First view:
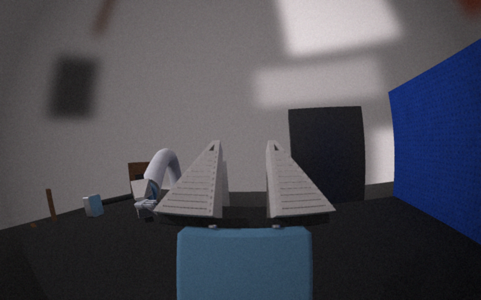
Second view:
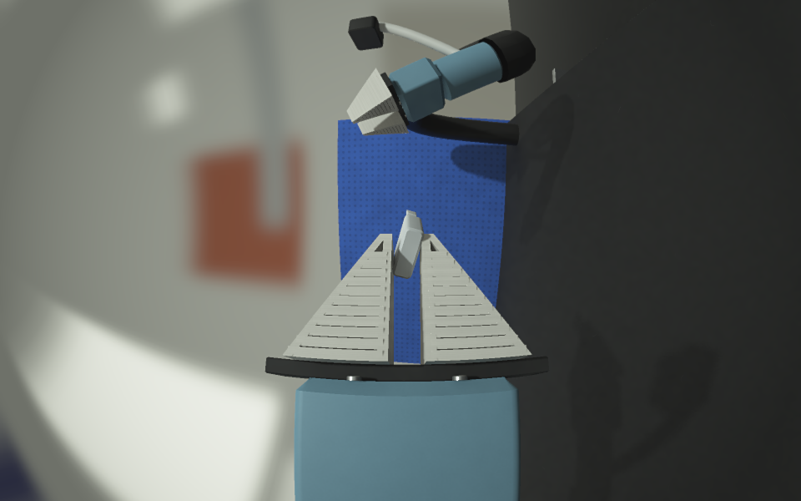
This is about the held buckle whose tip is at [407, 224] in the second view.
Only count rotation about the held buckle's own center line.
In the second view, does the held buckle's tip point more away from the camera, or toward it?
Away

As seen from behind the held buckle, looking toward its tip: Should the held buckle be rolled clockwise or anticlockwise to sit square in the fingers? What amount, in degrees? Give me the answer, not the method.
Anticlockwise, 16°

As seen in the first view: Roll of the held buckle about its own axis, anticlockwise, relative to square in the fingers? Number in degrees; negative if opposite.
16
